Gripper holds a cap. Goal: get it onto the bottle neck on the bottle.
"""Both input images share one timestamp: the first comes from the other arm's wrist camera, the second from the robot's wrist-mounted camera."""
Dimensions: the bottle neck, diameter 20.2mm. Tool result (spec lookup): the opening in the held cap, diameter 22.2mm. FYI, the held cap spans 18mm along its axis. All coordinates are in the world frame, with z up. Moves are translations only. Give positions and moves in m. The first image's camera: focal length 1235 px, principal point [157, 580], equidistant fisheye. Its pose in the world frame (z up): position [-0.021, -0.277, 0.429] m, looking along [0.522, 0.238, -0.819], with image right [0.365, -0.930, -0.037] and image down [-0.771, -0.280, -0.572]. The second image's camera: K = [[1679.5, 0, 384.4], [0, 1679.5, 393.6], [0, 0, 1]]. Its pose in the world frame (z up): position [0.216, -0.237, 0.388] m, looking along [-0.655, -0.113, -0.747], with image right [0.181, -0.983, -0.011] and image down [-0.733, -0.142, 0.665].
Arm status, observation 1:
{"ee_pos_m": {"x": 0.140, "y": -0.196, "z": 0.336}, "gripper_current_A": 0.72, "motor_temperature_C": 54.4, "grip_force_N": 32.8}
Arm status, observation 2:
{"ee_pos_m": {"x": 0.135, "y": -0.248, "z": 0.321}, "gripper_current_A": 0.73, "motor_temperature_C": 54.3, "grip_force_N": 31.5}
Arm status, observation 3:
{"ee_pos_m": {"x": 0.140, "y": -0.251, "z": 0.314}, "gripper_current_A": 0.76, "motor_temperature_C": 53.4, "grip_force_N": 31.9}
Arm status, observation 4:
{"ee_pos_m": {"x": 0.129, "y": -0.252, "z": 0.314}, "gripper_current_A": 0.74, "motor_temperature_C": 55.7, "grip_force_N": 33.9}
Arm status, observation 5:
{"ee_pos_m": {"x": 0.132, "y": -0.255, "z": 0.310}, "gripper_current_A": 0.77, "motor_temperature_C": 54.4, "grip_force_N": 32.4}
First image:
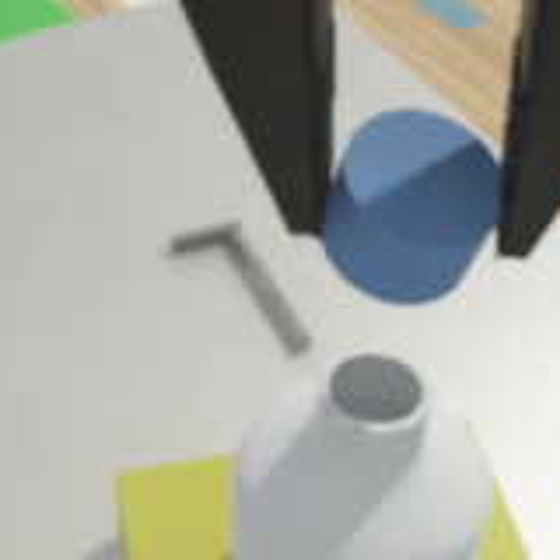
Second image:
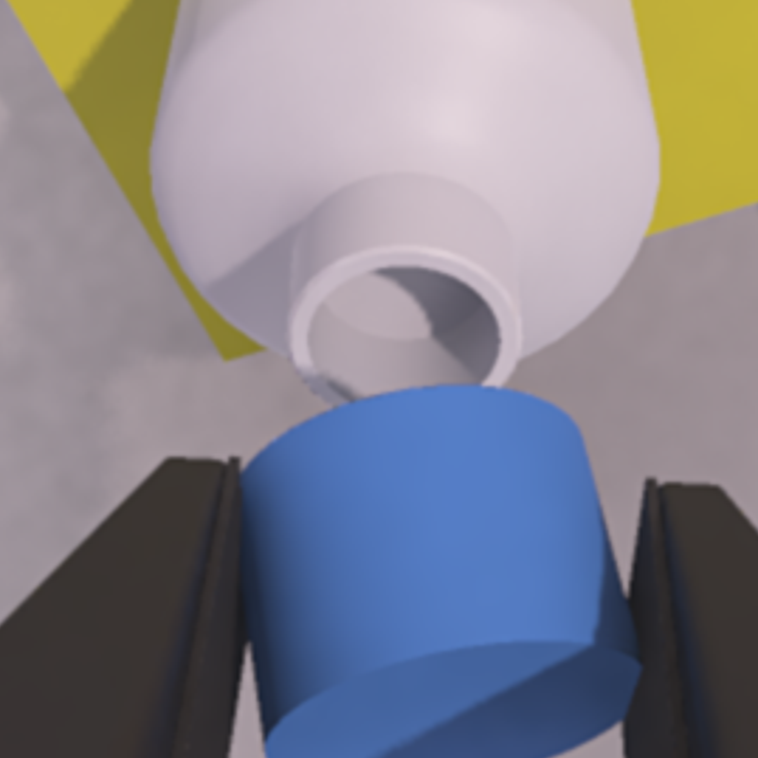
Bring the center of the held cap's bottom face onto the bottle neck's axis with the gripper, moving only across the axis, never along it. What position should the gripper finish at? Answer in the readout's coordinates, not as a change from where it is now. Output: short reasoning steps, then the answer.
Now at {"x": 0.132, "y": -0.255, "z": 0.310}
Move by {"x": -0.009, "y": -0.001, "z": 0.000}
x: 0.132 - 0.009 = 0.123
y: -0.255 - 0.001 = -0.256
z: 0.310 + 0.000 = 0.310
=> {"x": 0.123, "y": -0.256, "z": 0.310}
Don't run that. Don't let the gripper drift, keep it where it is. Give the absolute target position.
{"x": 0.132, "y": -0.255, "z": 0.310}
